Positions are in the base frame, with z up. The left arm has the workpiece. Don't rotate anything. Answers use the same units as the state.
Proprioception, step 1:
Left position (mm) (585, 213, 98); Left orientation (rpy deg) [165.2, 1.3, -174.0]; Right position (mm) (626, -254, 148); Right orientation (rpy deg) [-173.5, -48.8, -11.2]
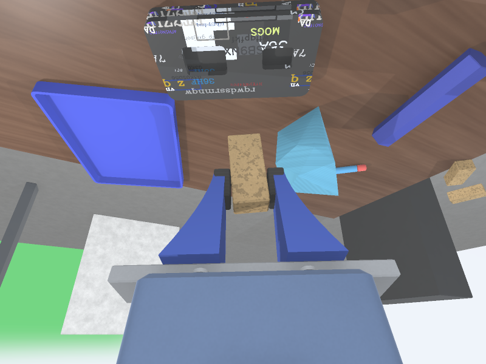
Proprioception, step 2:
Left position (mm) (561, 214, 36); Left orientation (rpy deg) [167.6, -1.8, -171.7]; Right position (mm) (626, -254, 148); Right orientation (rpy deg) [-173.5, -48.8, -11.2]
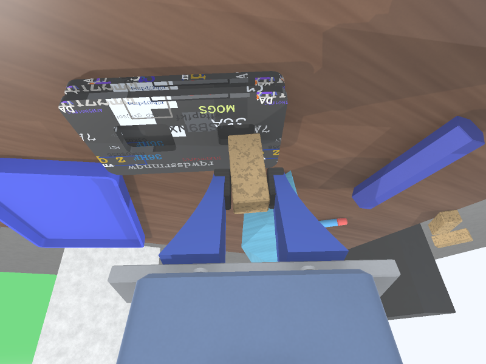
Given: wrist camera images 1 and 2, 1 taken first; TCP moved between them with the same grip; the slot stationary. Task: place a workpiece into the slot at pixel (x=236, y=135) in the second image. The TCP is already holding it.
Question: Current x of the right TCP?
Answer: 626
